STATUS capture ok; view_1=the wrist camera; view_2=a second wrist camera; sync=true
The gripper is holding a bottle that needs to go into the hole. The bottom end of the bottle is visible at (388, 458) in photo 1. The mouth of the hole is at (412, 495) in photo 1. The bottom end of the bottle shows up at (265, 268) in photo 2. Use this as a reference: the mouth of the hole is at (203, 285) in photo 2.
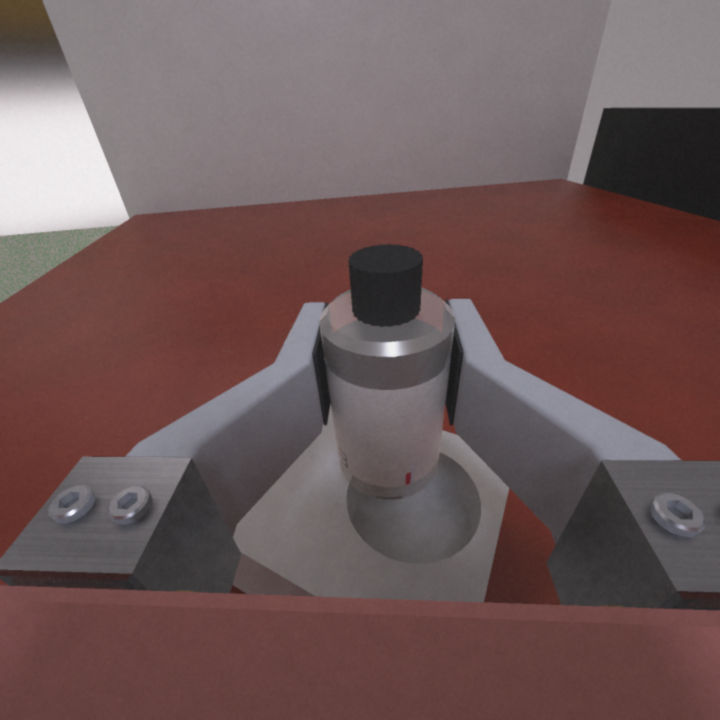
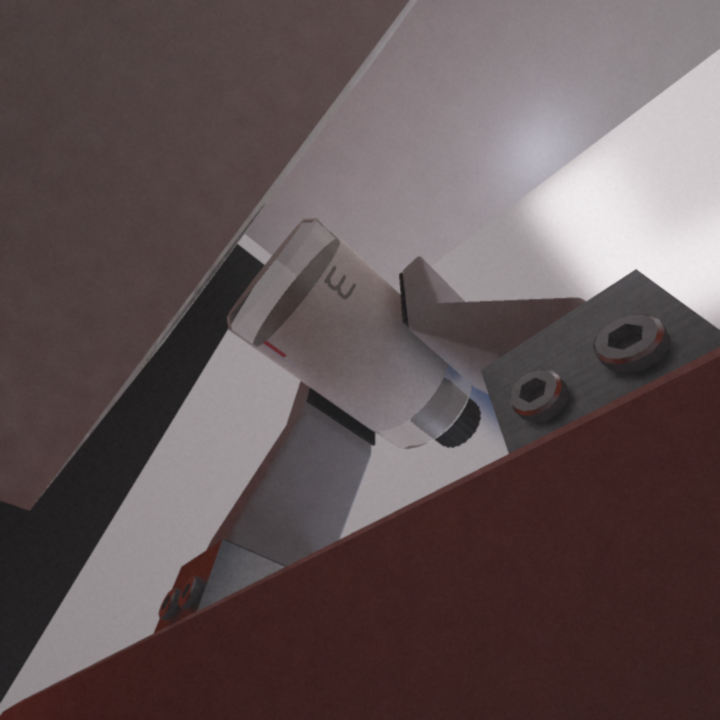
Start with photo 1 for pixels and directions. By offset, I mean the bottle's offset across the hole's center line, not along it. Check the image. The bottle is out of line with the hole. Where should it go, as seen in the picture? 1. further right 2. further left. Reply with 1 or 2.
1
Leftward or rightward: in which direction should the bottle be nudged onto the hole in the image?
Rightward
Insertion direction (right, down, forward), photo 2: [-0.73, -0.55, -0.41]
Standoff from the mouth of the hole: 7.4 mm
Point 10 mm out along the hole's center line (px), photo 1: (413, 475)
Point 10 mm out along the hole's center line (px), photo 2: (247, 315)
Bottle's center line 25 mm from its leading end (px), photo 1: (387, 401)
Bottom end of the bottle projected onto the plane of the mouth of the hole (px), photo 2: (234, 244)
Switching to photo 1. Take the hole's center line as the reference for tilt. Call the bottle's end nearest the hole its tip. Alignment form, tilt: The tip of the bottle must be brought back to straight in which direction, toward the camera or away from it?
The tip must be brought back 2° toward the camera.
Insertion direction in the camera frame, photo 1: [0.05, 0.82, 0.57]
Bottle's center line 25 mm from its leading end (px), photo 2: (350, 337)
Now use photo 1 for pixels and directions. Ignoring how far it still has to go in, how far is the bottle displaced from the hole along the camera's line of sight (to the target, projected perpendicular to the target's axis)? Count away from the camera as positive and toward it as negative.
+7.7 mm
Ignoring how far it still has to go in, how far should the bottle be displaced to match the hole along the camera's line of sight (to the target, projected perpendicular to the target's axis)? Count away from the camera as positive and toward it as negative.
-7.7 mm
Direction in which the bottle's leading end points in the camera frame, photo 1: [0.06, 0.79, 0.61]
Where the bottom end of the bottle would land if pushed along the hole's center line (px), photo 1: (388, 474)
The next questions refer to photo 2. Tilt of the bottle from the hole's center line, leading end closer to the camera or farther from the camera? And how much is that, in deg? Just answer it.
2° farther
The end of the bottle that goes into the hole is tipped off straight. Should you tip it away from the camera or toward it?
toward
